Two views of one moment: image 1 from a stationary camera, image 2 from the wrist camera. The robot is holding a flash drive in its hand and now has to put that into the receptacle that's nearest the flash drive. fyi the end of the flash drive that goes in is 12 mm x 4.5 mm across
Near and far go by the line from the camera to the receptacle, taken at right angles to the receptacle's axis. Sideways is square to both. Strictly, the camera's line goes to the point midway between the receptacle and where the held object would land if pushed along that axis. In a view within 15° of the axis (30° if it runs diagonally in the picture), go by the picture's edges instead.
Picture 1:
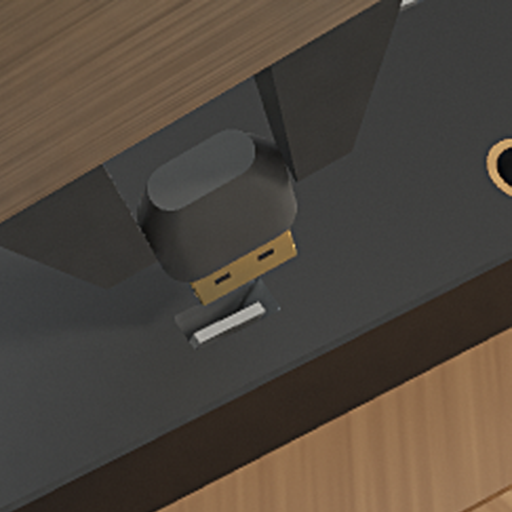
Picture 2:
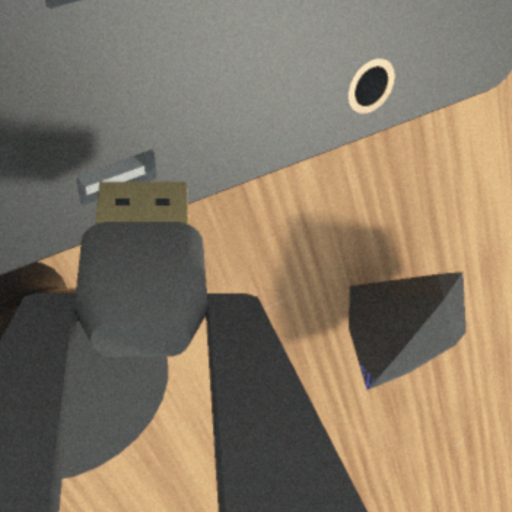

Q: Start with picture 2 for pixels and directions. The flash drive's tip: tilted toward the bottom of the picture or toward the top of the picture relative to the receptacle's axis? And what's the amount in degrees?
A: Up, 22°
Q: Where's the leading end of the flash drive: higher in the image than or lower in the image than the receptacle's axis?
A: Higher
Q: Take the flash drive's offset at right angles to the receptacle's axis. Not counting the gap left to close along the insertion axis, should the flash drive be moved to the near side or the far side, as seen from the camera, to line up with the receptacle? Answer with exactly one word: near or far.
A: far
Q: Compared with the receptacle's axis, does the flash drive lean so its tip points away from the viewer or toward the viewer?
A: Away
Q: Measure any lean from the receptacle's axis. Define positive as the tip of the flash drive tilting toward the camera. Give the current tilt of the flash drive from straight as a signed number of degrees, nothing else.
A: -17
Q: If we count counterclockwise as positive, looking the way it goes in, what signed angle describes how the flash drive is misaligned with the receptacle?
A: -6°
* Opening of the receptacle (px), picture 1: (227, 313)
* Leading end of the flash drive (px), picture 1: (241, 265)
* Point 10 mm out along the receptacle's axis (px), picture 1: (253, 271)
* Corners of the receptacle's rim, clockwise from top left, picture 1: (172, 317), (258, 275), (282, 309), (196, 351)
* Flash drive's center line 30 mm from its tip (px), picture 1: (203, 175)
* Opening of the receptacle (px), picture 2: (117, 177)
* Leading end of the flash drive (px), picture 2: (143, 194)
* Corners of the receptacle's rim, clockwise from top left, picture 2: (75, 176), (153, 148), (157, 178), (80, 206)
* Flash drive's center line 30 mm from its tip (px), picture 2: (140, 331)
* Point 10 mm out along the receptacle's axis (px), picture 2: (149, 208)
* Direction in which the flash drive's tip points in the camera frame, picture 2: [0.00, -0.62, 0.78]
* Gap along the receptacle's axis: 8.8 mm
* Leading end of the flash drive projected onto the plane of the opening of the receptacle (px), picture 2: (115, 167)
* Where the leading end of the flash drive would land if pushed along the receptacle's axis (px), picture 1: (218, 302)
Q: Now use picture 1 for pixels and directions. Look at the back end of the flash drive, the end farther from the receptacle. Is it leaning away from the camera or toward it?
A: Toward it
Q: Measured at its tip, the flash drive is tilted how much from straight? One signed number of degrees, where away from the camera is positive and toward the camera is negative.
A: +24°
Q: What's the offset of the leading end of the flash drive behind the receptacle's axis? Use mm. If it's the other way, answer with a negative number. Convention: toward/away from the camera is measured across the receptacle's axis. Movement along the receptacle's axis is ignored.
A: 0.7
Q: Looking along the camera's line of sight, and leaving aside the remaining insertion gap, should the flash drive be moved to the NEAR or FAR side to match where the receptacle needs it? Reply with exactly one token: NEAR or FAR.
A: NEAR
